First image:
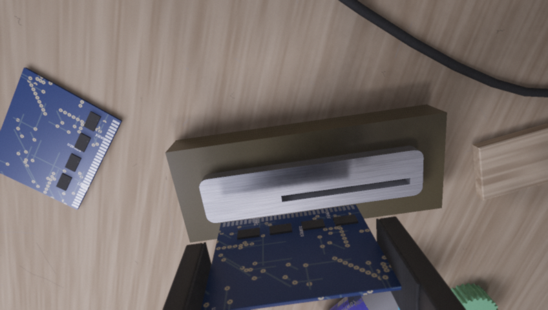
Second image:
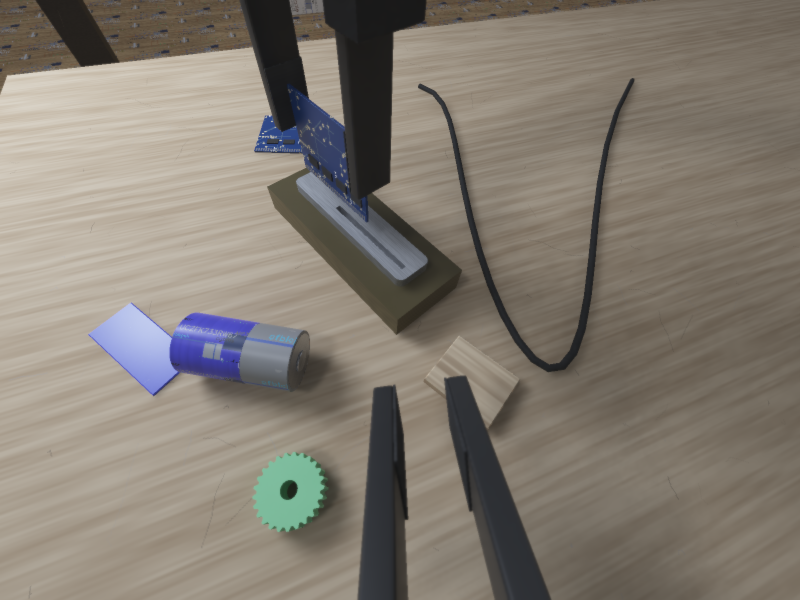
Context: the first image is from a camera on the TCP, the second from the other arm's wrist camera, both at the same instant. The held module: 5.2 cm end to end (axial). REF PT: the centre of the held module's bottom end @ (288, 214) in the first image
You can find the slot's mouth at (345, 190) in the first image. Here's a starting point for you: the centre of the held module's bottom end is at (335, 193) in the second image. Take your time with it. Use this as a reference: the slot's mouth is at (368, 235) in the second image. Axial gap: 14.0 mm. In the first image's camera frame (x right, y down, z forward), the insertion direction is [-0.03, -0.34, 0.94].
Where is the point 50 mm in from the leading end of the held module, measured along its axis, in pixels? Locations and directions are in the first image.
(299, 296)
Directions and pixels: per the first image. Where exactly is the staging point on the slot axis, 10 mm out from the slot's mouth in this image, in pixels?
(350, 199)
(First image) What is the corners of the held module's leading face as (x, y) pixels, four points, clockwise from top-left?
(223, 222), (353, 204), (353, 207), (223, 225)
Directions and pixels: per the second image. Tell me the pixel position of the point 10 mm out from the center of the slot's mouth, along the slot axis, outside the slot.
(368, 224)
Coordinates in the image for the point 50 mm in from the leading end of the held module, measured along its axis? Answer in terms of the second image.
(323, 115)
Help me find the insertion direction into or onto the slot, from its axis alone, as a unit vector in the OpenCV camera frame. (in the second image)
[-0.05, 0.51, 0.86]
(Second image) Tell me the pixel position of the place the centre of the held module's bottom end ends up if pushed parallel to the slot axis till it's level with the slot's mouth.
(338, 209)
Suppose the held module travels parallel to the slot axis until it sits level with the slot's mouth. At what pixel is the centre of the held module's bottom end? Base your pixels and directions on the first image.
(286, 200)
